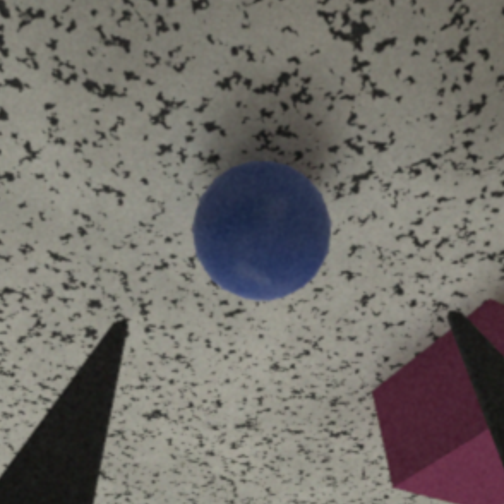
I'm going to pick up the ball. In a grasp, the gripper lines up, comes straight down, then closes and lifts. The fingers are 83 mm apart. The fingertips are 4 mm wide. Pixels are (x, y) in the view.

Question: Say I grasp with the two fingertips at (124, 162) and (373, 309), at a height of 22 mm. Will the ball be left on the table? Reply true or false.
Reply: false
